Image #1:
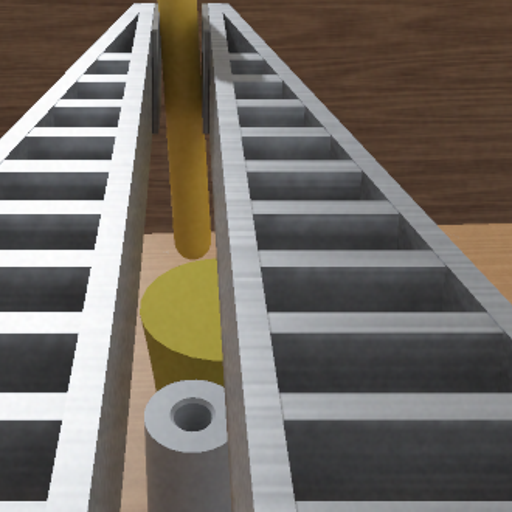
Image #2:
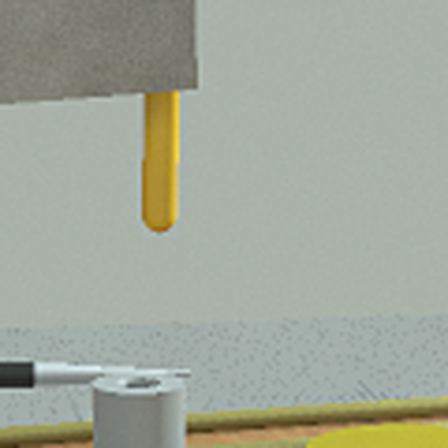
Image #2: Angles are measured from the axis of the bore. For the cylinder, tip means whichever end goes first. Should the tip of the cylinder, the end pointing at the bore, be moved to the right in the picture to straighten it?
Yes
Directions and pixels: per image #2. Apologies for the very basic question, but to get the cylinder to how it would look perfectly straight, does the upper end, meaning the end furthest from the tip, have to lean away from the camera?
No
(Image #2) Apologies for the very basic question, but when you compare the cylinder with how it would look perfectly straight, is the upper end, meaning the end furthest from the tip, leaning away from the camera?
Yes
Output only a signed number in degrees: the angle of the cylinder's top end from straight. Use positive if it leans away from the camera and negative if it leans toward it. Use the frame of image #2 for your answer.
2.4
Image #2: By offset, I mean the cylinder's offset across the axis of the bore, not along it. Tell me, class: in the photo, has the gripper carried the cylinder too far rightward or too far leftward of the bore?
It has carried it too far rightward.
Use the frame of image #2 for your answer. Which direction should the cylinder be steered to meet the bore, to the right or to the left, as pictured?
It should be steered to the left.
